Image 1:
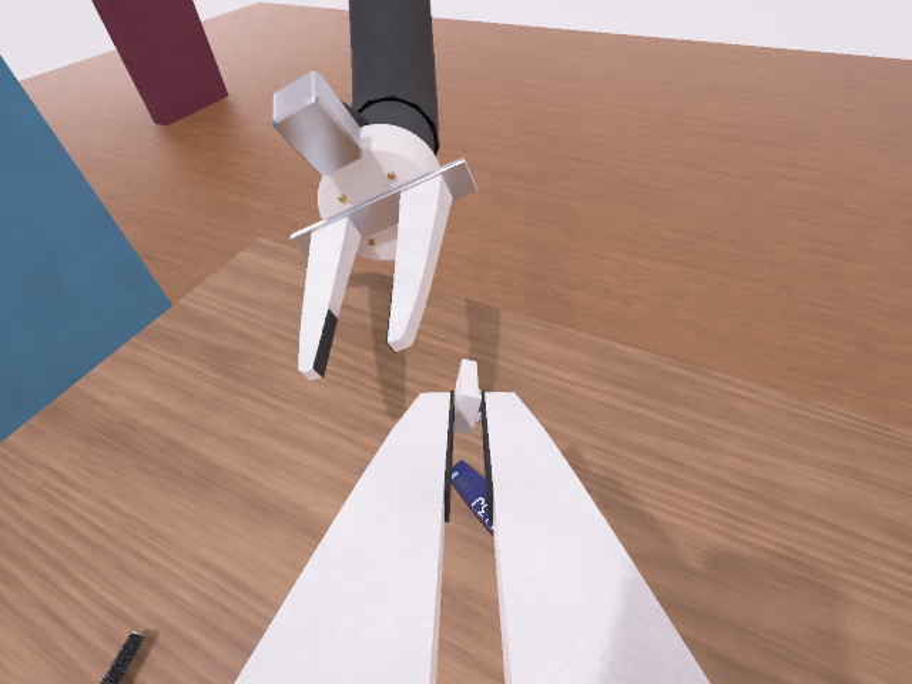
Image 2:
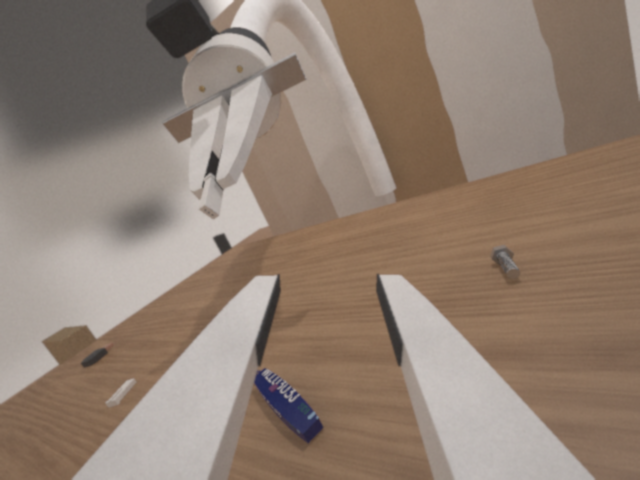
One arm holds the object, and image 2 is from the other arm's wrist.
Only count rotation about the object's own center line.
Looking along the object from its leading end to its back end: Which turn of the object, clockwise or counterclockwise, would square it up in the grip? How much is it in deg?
14° clockwise

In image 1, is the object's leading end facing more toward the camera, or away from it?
away

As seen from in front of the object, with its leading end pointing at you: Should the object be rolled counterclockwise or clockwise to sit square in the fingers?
clockwise

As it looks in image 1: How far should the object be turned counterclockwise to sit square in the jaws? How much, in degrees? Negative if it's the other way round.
+14

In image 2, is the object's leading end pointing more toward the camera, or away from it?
toward
